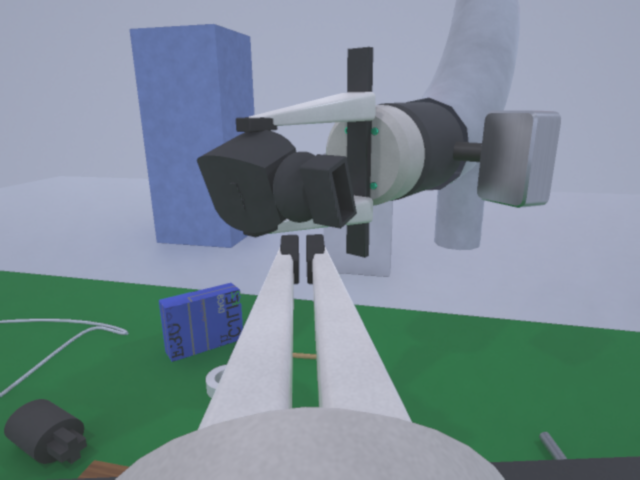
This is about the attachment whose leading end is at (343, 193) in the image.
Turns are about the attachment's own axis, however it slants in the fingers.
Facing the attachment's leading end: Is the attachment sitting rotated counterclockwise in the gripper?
yes
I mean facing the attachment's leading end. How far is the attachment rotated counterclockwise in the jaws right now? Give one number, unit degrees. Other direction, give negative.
18
